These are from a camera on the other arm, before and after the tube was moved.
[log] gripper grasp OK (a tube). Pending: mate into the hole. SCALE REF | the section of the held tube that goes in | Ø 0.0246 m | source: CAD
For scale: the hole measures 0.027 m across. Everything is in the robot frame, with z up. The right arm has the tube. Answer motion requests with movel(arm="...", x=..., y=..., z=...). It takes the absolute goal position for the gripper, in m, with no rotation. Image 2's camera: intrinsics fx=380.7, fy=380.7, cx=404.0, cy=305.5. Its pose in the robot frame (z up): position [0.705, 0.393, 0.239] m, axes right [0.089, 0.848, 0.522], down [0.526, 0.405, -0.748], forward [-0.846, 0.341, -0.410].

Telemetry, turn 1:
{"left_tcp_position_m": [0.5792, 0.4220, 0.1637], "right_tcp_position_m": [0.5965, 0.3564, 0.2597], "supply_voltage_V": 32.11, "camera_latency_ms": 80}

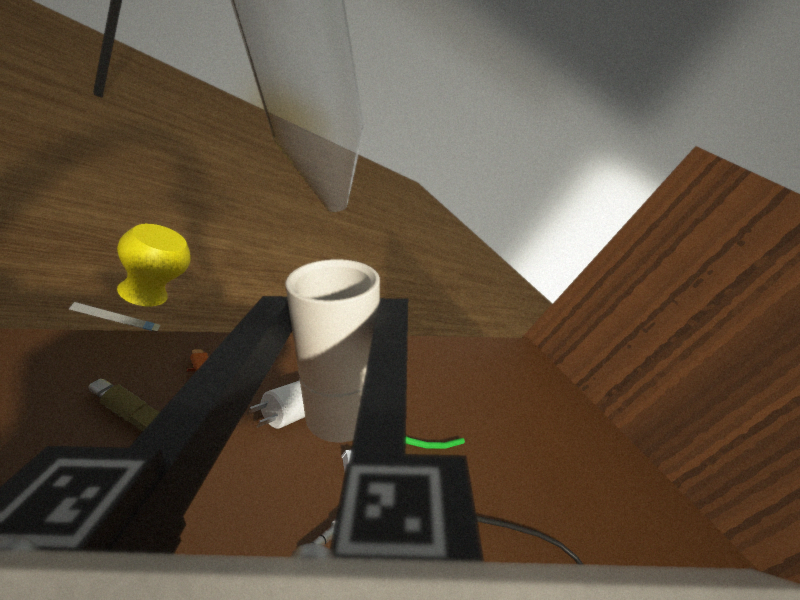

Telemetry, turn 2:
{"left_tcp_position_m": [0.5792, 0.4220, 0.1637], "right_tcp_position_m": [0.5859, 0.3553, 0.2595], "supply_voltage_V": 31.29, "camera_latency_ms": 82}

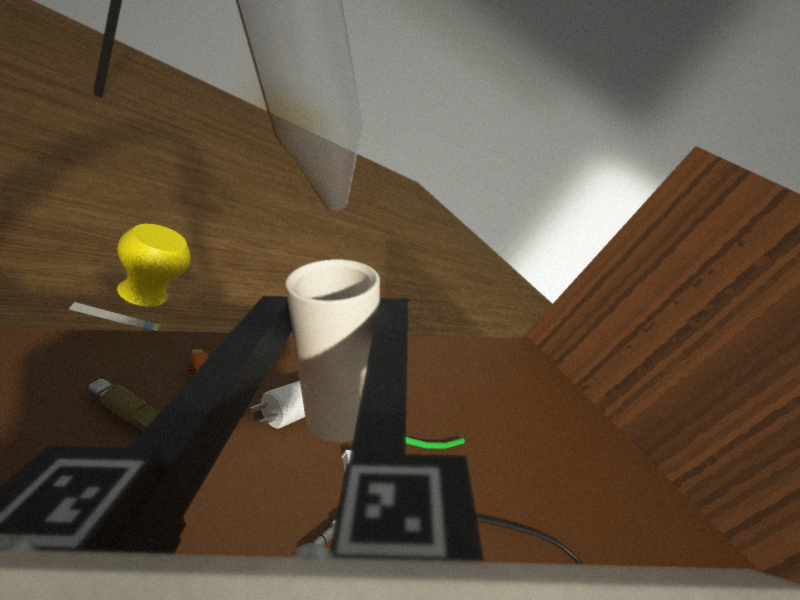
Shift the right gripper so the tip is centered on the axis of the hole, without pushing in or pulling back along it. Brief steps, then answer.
Now at [0.5859, 0.3553, 0.2595]
Move by [-0.0057, -0.0028, -0.0016]
x: 0.5859 - 0.0057 = 0.5802
y: 0.3553 - 0.0028 = 0.3525
z: 0.2595 - 0.0016 = 0.2579
So: movel(arm="right", x=0.5802, y=0.3525, z=0.2579)
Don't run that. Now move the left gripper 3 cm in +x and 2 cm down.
movel(arm="left", x=0.6092, y=0.4220, z=0.1437)
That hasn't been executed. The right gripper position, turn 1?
[0.5965, 0.3564, 0.2597]
